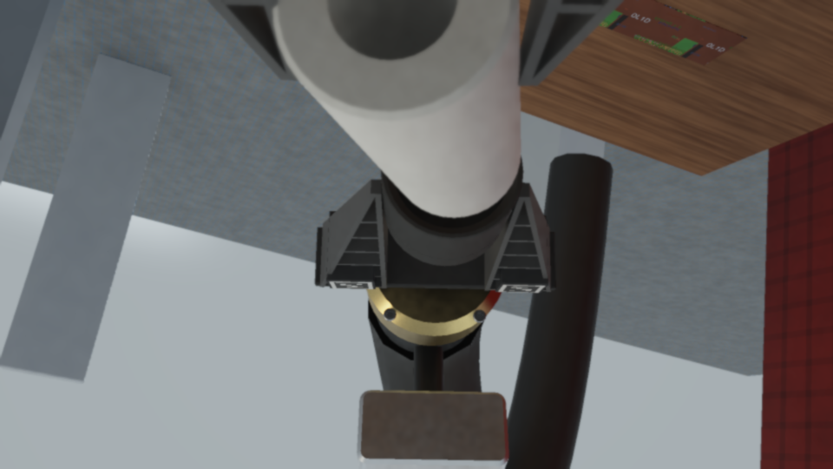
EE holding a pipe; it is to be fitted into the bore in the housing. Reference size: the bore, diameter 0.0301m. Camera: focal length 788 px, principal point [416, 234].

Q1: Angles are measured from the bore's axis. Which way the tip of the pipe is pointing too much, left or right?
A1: It points too much to the right.

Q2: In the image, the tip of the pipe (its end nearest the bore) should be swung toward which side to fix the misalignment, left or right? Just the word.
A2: left

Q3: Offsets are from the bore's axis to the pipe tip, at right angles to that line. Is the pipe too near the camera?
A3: Yes

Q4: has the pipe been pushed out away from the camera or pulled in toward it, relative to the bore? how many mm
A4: pulled in toward the camera, 5.1 mm

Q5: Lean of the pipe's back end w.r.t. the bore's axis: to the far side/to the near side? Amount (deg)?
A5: Near side, 9°

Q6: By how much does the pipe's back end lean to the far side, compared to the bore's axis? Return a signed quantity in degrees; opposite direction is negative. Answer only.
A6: -9
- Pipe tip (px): [454, 152]
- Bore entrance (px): [452, 169]
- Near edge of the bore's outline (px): [441, 225]
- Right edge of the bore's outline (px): [509, 180]
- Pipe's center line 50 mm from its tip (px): [428, 85]
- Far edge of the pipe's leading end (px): [466, 89]
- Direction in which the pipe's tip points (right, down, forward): [0.13, 0.11, 0.98]
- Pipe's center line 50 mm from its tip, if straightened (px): [475, 48]
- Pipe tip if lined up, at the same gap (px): [459, 131]
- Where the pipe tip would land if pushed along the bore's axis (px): [447, 188]
